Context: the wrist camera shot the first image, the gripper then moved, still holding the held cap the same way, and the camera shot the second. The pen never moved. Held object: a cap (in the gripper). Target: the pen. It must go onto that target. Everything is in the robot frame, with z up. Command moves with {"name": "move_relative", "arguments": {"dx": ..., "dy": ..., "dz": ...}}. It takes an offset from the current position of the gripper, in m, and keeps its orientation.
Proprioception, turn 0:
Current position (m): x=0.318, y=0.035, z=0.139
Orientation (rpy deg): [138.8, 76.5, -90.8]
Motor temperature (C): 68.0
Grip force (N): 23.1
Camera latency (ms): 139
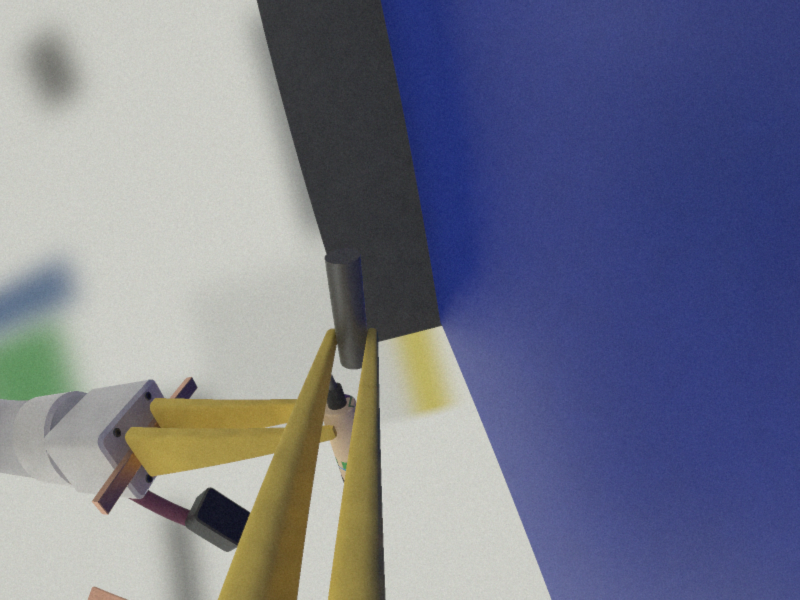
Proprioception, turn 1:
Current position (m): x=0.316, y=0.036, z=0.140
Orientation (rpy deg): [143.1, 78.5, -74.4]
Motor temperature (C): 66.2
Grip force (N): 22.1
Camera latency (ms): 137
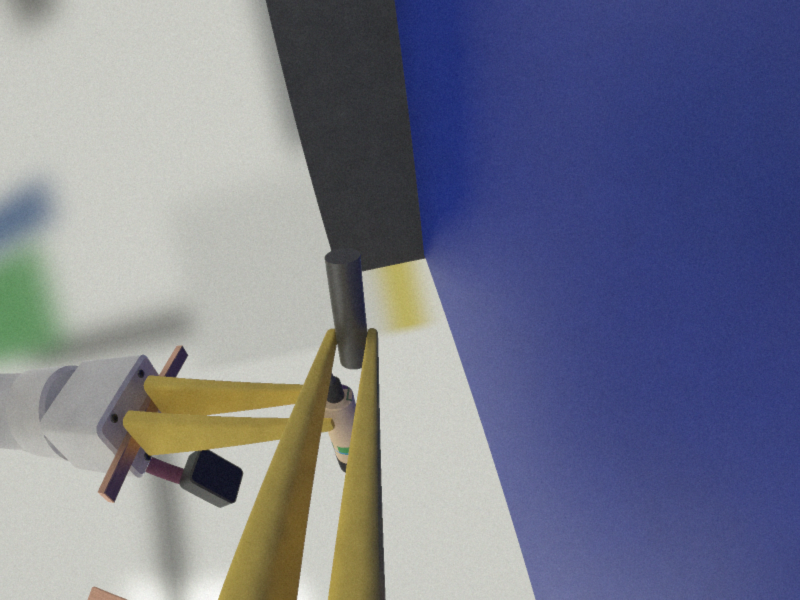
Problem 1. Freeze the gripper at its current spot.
{"name": "move_relative", "arguments": {"dx": 0.000, "dy": 0.000, "dz": 0.000}}
